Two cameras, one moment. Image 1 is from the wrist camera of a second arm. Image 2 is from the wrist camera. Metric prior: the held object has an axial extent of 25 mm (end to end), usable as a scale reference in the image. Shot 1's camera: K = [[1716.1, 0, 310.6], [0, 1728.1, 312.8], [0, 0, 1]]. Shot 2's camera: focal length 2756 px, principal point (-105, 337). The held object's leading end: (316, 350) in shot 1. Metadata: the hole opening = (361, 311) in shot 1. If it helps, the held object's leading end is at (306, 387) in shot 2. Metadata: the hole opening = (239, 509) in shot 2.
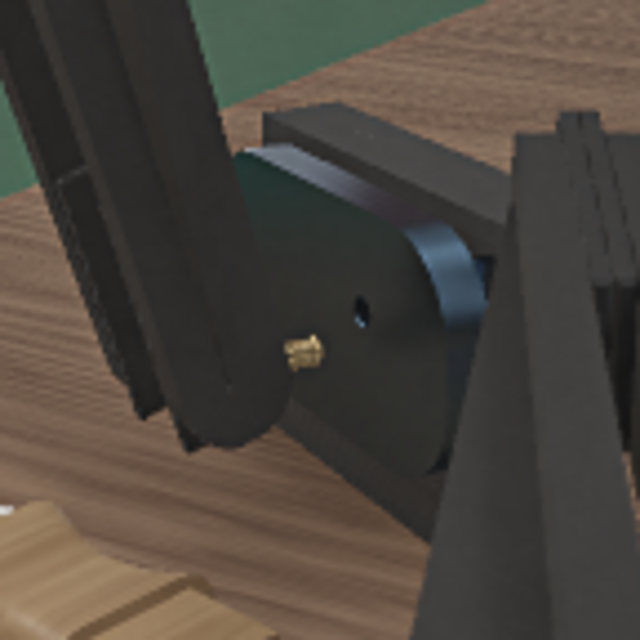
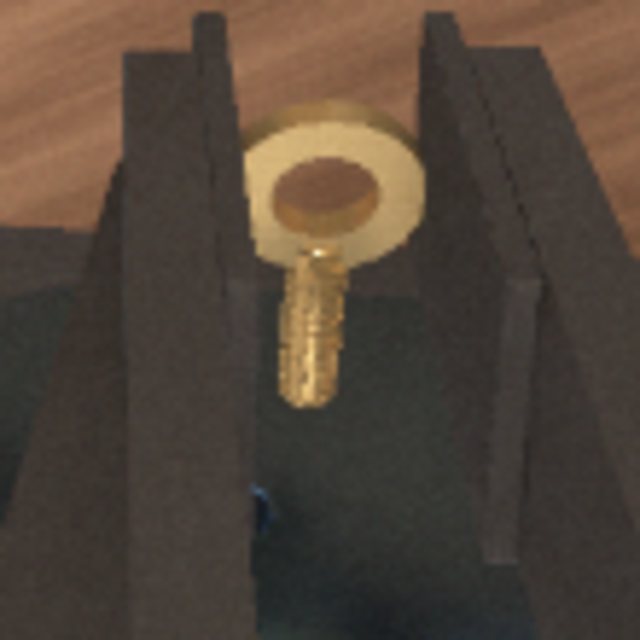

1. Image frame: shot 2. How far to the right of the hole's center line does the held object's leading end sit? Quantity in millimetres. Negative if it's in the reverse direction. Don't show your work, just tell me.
3.2
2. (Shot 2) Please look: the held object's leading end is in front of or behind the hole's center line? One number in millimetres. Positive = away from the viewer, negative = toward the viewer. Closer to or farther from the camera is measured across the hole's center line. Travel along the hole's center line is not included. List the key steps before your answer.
Shot 2: tip at (306, 387), hole at (239, 509)
Shot 1: tip at (316, 350), hole at (361, 311)
Let g be the gap along the axis, d the offset away from shot 2's camera, and s the offset to the right in shot 2
s ≈ 3.2 mm
In shot 2 it looks 9.0 mm out along the axis: 0.7 g + 0.72 d - 0.01 s = 9.0
In shot 1 it looks 4.3 mm across the axis (down is positive): 0.85 d - 0.53 s = 4.3
Solving: g = 5.6 mm, d = 7.1 mm
Answer: 7.1
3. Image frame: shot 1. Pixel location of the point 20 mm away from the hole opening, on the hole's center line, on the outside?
(242, 337)
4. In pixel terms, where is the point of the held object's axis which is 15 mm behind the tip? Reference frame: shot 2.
(320, 227)
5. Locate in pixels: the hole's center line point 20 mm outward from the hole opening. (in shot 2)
(271, 292)
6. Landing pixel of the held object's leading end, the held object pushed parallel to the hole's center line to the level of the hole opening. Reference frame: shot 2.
(297, 444)
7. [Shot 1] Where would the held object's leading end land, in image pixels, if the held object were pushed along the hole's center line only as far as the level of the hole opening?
(347, 343)
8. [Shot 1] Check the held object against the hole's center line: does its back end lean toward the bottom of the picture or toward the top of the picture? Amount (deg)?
Unclear from this view: somewhere between 6° up and 22° down. I'd look again from closer, or from another side.
